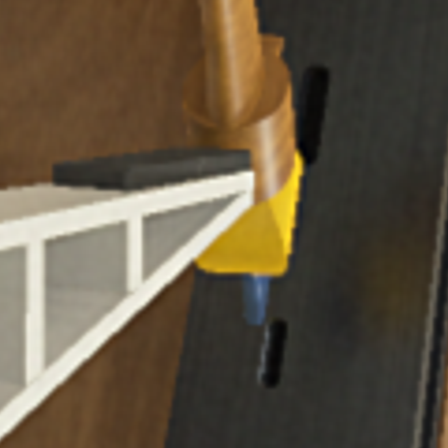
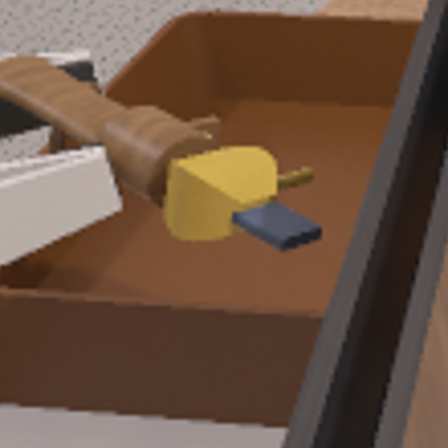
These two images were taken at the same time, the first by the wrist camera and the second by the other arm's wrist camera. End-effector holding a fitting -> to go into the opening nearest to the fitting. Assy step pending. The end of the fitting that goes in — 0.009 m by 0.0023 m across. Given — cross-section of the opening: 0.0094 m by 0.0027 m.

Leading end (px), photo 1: (258, 299)
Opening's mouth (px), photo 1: (273, 352)
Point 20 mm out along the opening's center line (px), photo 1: (216, 332)
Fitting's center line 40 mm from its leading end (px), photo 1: (233, 59)
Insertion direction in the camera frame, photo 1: [0.35, 0.35, 0.87]
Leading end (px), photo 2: (302, 239)
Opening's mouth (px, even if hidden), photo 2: (395, 274)
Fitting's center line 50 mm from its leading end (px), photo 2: (74, 108)
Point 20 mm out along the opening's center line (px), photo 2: (259, 273)
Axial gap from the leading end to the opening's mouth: 14.4 mm
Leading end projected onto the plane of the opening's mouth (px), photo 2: (399, 239)
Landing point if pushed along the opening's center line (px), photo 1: (296, 315)
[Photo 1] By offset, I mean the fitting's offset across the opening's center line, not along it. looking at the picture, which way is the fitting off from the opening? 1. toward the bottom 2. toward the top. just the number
2
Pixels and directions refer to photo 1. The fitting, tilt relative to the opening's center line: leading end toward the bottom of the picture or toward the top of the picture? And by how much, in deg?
Down, 35°
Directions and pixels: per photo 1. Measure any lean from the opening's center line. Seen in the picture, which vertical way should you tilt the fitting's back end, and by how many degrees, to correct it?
Down, 35°
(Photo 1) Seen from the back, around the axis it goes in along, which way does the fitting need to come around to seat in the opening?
Clockwise
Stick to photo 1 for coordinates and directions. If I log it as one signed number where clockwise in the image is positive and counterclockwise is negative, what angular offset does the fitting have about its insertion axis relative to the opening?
-10°
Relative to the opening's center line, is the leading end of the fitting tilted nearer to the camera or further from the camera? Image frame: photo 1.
Further
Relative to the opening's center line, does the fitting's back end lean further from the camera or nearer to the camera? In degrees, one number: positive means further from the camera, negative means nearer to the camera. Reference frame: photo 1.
-3
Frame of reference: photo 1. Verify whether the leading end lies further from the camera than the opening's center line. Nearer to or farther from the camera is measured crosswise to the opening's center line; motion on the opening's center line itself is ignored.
No
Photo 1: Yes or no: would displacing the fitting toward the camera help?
No
